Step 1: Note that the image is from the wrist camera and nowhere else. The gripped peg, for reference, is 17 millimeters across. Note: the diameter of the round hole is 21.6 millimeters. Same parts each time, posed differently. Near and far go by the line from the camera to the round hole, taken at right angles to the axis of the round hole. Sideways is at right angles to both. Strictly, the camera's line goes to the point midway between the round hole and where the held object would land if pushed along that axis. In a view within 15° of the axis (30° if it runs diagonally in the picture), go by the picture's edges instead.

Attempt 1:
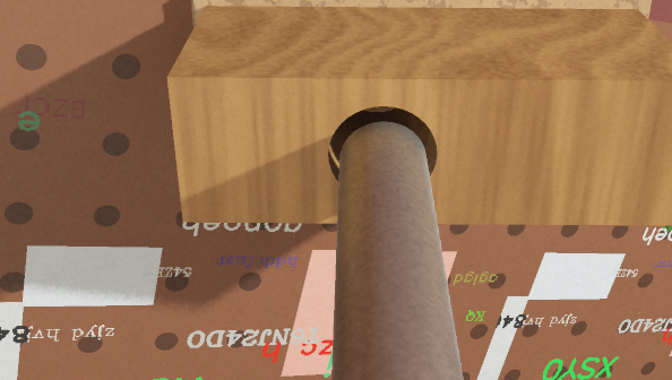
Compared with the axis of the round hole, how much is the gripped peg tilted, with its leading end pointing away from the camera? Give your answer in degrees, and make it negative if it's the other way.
0
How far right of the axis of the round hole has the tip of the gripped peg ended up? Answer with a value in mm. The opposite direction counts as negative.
0.0
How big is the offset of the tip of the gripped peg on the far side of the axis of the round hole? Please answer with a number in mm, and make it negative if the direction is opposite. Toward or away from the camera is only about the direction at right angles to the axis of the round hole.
0.0

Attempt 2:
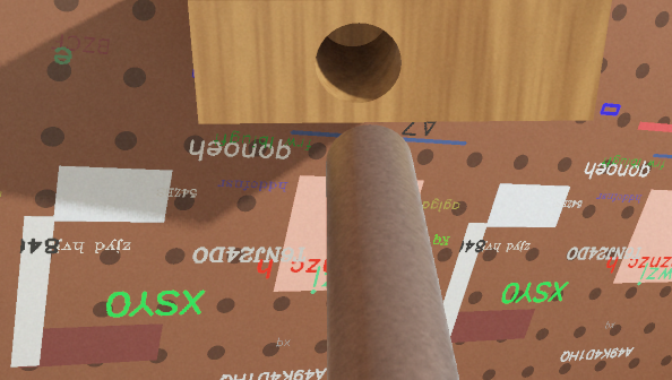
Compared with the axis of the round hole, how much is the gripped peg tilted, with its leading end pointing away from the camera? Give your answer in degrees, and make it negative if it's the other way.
0
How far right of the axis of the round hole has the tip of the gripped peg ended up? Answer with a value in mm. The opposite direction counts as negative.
0.0
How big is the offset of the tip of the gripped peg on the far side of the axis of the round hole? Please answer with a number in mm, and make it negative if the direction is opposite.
2.1

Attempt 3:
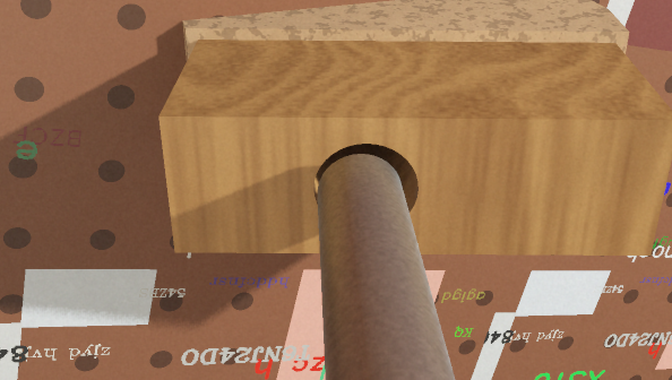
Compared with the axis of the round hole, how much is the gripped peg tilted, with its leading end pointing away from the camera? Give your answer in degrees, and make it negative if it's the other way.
5
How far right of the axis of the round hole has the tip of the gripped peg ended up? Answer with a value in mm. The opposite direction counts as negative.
-1.4
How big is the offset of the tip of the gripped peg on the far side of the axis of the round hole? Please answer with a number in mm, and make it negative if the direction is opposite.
-2.2

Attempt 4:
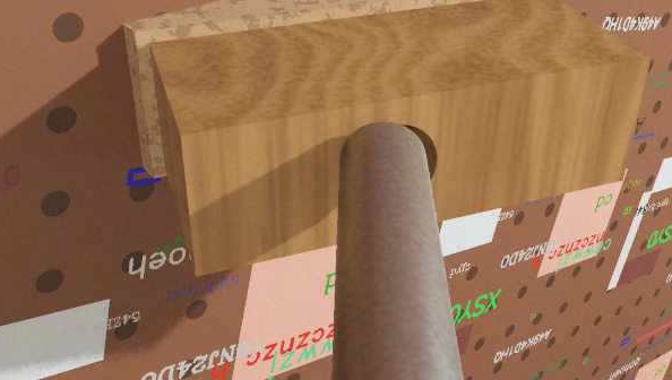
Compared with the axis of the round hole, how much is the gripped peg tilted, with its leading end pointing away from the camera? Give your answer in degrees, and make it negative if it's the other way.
14
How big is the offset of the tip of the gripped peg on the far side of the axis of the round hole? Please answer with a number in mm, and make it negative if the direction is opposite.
-6.4

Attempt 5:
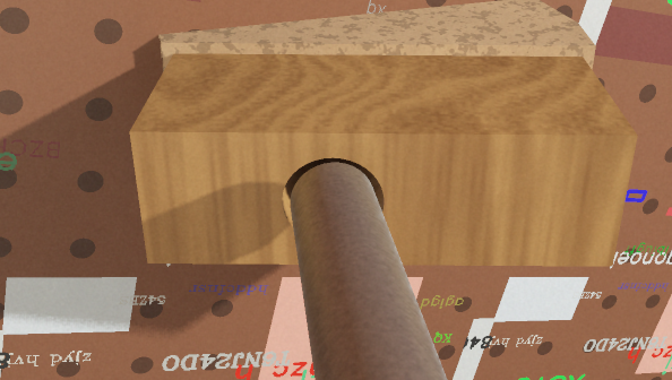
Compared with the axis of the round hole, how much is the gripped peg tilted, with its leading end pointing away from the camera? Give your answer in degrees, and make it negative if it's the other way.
7
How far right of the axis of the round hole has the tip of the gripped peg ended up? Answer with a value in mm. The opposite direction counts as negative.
-0.3
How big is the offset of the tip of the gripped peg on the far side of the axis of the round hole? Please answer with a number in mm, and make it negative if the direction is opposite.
-5.1

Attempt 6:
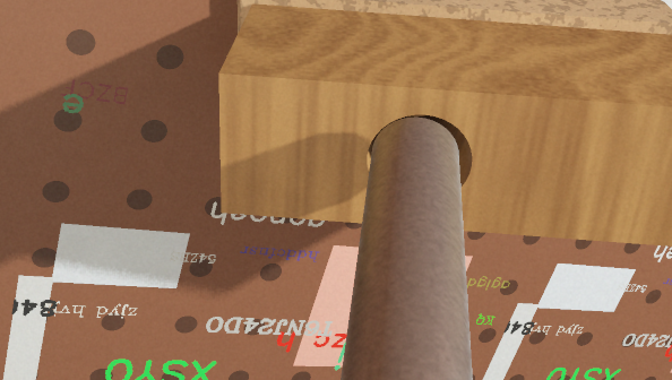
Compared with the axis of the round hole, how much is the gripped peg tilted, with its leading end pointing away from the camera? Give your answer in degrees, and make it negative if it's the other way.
0
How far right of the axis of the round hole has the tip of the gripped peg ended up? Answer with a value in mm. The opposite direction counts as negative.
-0.7
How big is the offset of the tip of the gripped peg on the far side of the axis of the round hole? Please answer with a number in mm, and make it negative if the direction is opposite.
-5.1

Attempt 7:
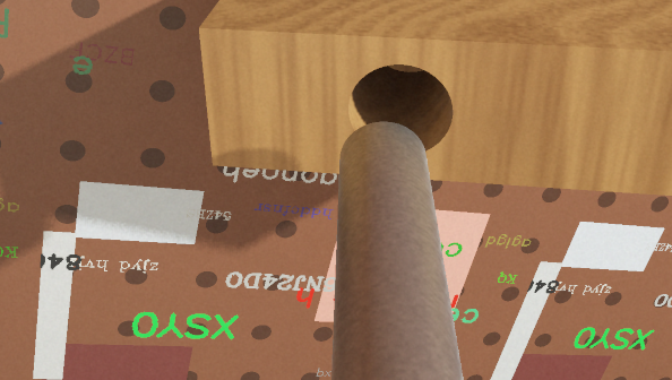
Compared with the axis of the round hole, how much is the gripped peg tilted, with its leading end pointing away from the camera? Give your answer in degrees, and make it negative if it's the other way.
3
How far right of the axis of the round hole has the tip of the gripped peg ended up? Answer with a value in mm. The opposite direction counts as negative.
-2.3
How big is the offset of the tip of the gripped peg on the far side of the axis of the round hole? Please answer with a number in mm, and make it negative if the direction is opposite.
4.7

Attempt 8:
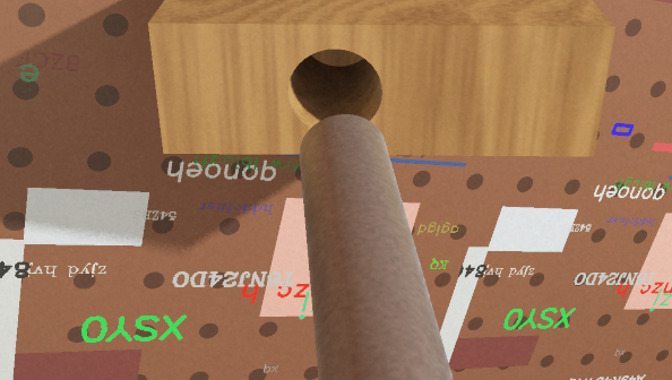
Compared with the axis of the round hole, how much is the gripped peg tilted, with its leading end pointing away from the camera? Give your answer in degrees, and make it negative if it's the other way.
-1
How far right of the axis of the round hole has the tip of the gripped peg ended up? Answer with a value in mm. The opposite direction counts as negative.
2.0
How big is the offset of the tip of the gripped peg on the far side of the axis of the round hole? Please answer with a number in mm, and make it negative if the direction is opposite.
-1.0
